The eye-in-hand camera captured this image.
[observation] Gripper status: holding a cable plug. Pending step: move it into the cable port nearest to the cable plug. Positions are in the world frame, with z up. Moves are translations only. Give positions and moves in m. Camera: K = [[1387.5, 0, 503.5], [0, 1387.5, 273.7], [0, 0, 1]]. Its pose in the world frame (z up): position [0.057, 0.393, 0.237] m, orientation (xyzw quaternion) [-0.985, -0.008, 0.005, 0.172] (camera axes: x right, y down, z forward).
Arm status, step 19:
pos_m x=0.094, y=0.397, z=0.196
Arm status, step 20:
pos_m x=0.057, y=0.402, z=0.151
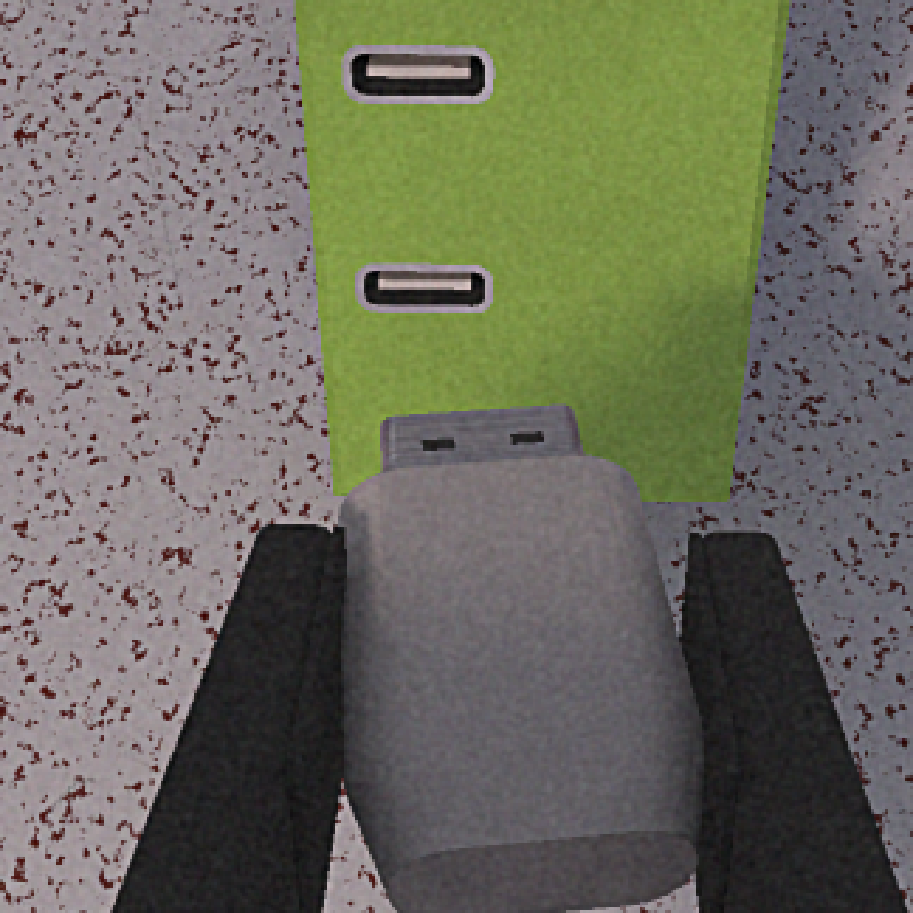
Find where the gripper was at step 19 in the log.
x=0.094, y=0.397, z=0.196
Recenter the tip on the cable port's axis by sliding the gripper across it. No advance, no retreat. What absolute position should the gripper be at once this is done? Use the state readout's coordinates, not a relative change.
x=0.049, y=0.402, z=0.150
